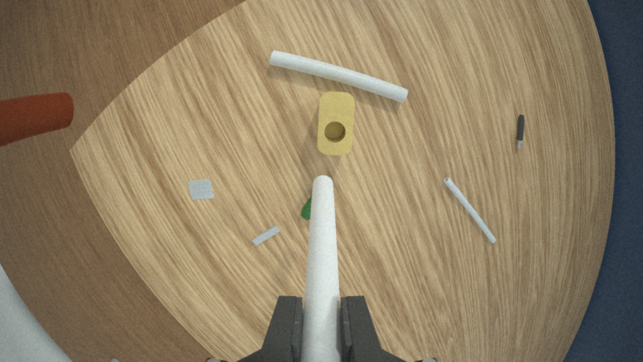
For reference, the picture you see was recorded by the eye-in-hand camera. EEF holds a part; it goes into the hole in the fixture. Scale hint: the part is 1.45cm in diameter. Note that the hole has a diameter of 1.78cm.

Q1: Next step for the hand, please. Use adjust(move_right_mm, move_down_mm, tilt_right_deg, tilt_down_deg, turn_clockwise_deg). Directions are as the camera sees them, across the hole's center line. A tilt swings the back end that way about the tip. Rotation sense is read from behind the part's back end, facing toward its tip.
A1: adjust(10.2, -33.5, 0, -11, 0)

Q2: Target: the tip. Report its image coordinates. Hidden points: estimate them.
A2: (322, 184)

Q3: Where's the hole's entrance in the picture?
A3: (335, 132)

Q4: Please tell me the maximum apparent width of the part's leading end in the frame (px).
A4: 20

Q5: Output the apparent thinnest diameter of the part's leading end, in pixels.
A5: 18

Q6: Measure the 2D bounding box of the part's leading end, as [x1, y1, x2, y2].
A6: [312, 175, 332, 192]

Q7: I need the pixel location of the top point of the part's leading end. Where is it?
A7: (322, 175)

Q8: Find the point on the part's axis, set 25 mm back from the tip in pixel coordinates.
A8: (322, 203)

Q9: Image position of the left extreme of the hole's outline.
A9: (324, 132)

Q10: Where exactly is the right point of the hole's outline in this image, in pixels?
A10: (345, 132)

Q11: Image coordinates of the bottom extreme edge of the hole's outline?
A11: (334, 142)

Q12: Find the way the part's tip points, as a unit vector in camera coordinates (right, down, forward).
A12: [0.01, -0.47, 0.88]

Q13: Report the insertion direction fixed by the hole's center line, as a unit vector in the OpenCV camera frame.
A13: [0.00, -0.30, 0.95]

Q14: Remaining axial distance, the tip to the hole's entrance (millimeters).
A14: Unclear from nearly end-on: about 21 to 43 mm. A look from the side would settle it.

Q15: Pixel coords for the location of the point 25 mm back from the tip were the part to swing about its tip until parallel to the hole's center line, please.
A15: (323, 196)

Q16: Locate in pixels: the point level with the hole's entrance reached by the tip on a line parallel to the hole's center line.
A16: (322, 170)
